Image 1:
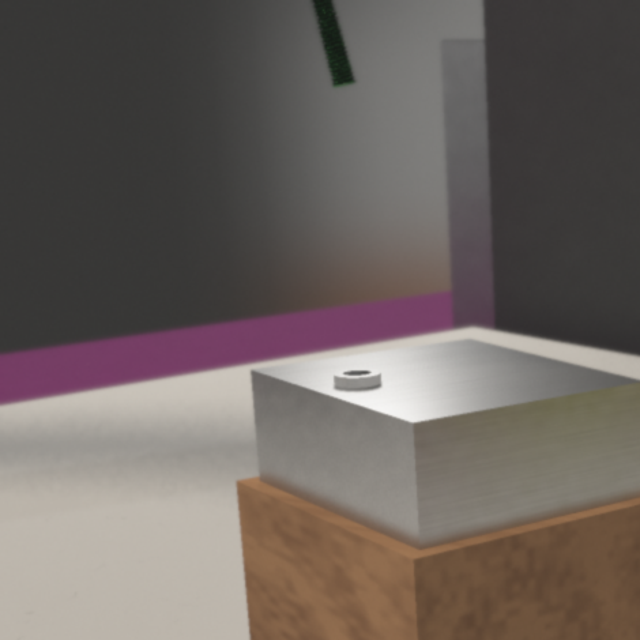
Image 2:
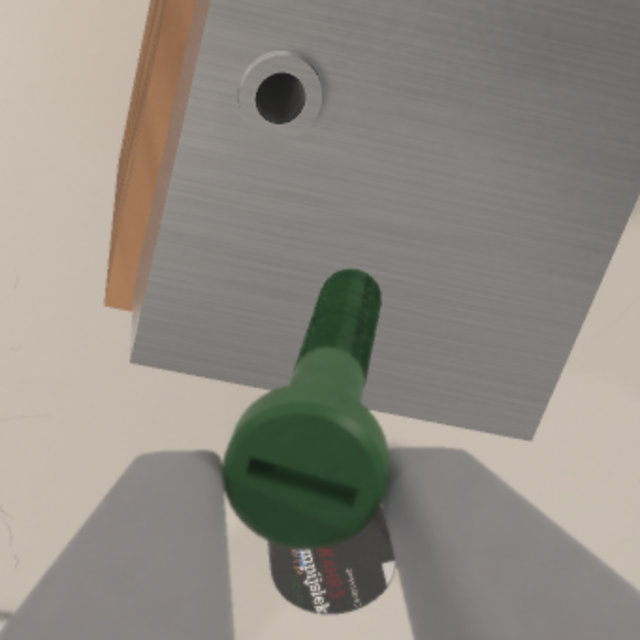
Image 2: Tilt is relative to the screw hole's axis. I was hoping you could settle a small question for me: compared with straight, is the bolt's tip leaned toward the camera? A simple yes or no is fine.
No
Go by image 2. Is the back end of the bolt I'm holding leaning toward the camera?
Yes.
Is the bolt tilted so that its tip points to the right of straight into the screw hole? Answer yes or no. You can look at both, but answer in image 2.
yes
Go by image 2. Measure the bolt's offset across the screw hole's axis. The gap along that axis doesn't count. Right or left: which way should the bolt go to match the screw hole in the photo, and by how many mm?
Left, 1.8 mm
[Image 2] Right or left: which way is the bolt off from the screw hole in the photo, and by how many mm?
Right, 1.8 mm
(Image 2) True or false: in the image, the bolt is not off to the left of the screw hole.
True
